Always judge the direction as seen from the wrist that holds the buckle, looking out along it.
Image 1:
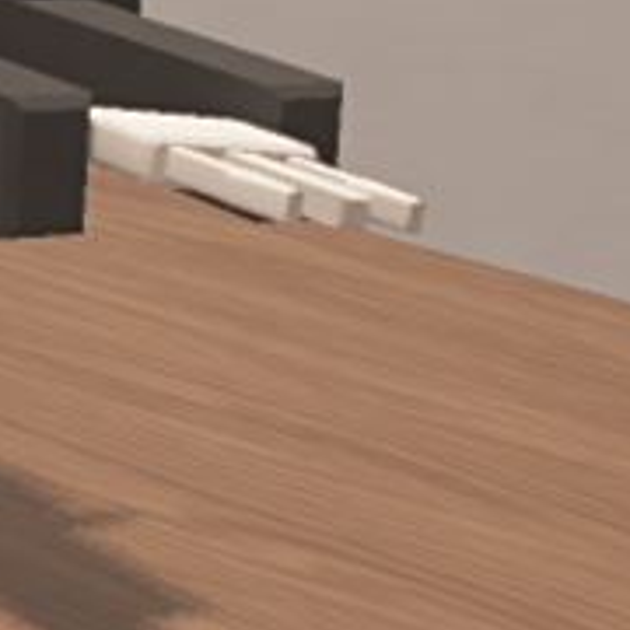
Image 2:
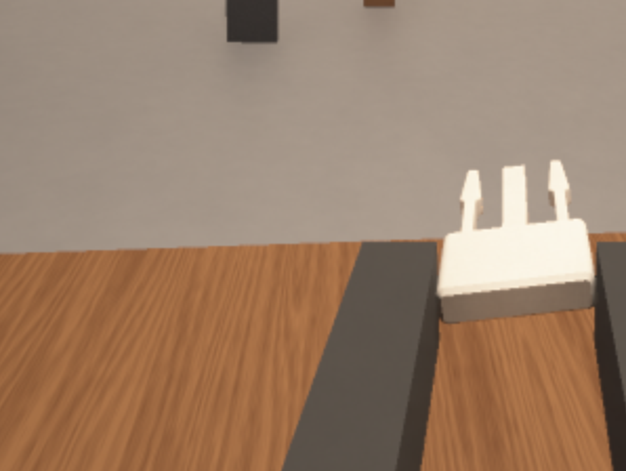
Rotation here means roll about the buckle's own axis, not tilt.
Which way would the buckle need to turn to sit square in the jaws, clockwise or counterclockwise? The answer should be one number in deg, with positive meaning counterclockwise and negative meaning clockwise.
-7

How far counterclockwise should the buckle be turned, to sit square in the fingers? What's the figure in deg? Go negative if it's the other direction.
-7
